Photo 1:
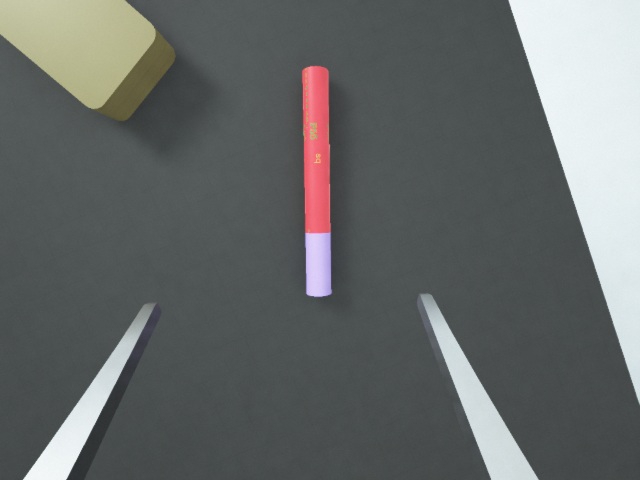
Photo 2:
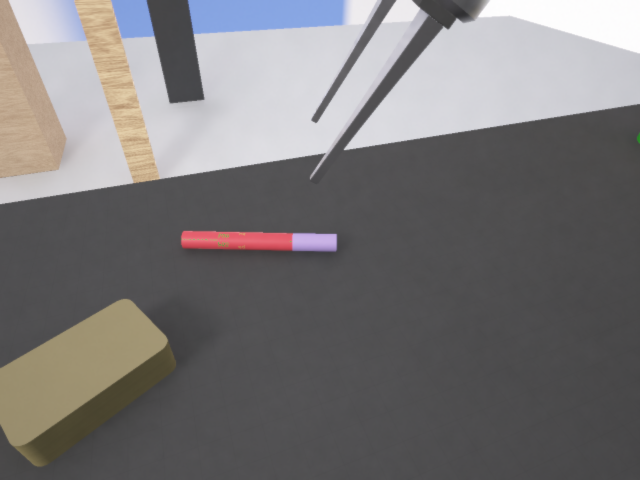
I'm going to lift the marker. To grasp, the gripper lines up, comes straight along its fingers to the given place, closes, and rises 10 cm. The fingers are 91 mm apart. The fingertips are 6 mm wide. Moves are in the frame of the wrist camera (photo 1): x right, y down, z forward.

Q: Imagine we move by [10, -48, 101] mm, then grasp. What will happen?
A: It's held firmly, and lifts cleanly.
